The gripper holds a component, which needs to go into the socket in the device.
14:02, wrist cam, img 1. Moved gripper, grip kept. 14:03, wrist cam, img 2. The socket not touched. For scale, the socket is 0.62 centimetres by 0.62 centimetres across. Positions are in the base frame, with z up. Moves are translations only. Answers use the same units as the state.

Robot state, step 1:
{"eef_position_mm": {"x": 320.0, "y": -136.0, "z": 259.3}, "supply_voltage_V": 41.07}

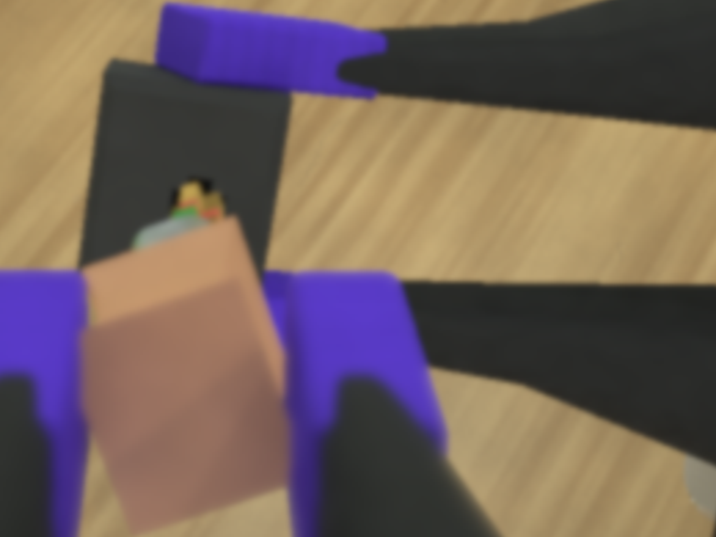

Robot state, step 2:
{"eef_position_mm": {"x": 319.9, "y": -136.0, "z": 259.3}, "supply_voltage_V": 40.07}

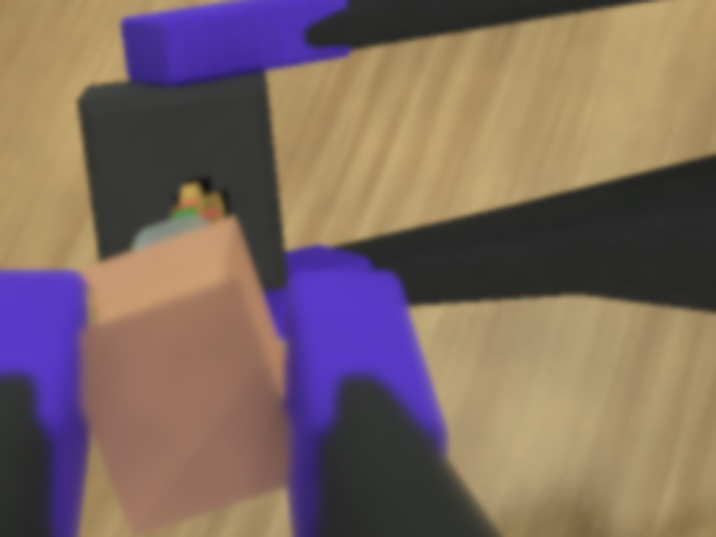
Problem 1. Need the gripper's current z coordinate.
259.3

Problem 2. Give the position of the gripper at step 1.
{"x": 320.0, "y": -136.0, "z": 259.3}

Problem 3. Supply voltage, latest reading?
40.07 V

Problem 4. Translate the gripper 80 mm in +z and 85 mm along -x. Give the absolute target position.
{"x": 234.9, "y": -136.0, "z": 339.3}
